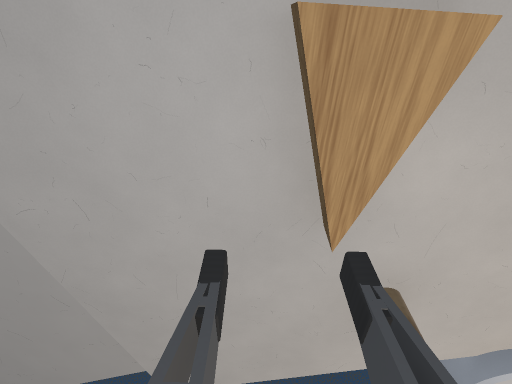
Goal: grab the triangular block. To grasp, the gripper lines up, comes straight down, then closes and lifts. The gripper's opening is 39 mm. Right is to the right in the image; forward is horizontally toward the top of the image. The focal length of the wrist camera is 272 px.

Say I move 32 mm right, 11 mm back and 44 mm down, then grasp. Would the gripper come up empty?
No

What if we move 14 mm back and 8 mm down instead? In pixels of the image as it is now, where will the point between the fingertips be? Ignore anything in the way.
(281, 273)

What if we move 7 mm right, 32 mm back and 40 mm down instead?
(288, 248)

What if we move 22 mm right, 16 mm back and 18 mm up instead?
(356, 340)

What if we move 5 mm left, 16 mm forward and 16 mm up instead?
(271, 266)

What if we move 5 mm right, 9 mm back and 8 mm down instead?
(294, 264)

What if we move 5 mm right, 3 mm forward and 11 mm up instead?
(303, 285)

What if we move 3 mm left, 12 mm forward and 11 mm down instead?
(275, 215)
